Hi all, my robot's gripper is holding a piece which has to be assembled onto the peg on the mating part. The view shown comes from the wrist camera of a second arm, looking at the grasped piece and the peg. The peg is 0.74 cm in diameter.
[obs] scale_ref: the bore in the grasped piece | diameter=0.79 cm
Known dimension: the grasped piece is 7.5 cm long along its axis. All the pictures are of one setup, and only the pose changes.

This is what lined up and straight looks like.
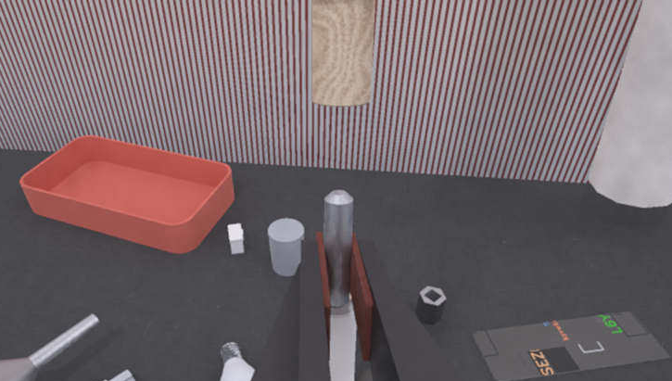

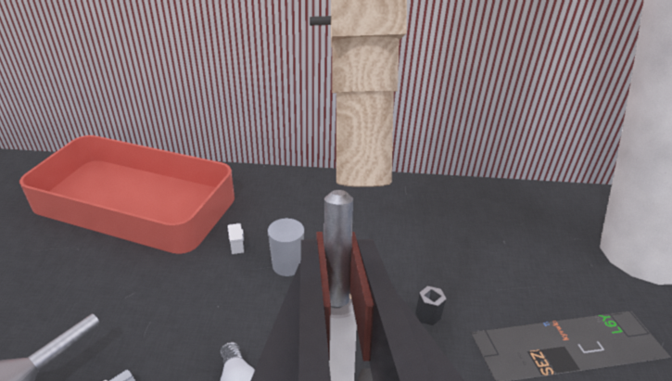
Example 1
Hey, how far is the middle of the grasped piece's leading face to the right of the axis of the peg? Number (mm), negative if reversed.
+6.2

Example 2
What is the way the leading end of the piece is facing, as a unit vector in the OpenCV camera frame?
[0.02, 0.97, 0.22]

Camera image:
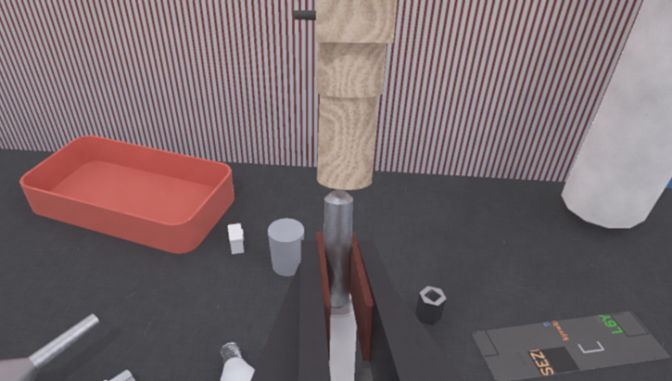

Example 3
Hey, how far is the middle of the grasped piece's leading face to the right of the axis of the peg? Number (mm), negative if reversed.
+1.2

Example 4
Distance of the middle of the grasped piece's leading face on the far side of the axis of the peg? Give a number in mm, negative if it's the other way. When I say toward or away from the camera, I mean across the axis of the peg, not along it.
+0.6

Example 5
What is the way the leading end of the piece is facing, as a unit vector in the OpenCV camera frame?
[-0.01, 0.91, 0.40]

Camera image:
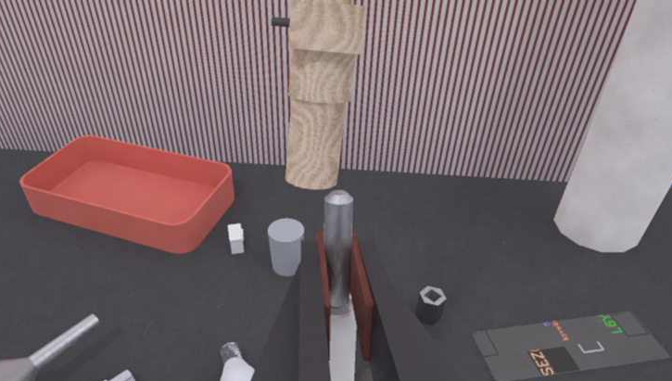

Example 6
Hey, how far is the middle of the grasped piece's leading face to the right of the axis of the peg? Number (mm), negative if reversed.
-7.4

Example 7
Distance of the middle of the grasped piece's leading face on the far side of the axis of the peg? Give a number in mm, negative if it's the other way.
+6.6

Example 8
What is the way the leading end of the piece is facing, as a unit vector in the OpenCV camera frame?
[-0.08, 0.91, 0.40]

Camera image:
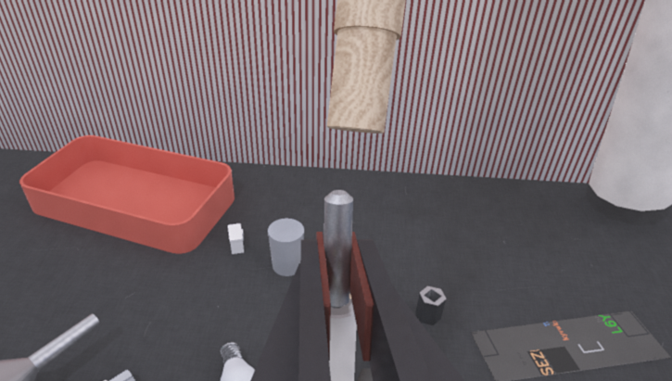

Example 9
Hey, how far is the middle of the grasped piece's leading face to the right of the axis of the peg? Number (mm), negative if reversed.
+3.5

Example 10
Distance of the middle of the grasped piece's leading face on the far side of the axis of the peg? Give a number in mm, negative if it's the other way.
-0.4

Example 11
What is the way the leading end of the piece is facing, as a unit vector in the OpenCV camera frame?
[-0.11, 0.98, 0.14]

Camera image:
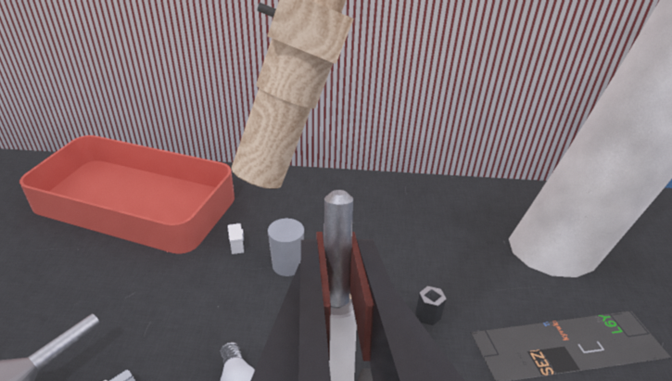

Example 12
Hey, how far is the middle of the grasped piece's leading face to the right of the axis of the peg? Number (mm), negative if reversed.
-21.4

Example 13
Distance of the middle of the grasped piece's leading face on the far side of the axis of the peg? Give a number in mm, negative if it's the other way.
+4.1

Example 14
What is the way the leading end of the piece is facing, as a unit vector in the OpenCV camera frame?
[-0.35, 0.87, 0.35]

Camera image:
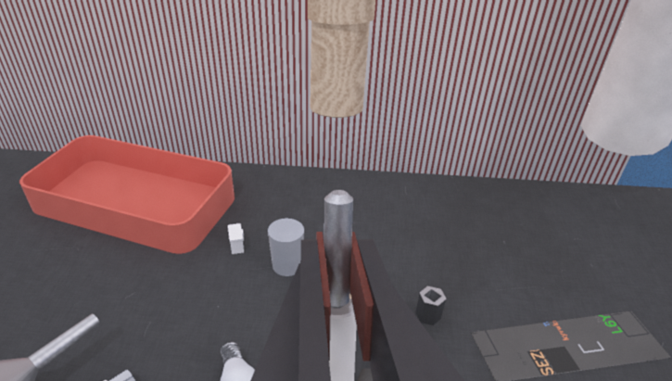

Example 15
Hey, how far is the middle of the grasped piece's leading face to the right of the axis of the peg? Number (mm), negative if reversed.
-1.1

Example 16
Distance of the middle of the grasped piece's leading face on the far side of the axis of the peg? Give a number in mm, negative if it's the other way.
+11.1

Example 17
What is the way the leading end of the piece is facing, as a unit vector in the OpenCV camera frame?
[0.00, 0.84, 0.54]

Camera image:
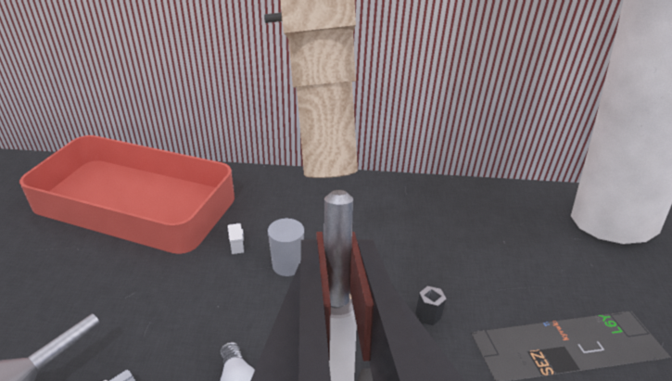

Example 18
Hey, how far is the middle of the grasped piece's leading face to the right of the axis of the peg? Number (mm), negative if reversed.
-2.2

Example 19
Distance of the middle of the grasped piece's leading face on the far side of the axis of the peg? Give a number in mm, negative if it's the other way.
+3.0

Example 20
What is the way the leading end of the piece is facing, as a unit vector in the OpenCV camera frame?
[0.09, 0.97, 0.24]
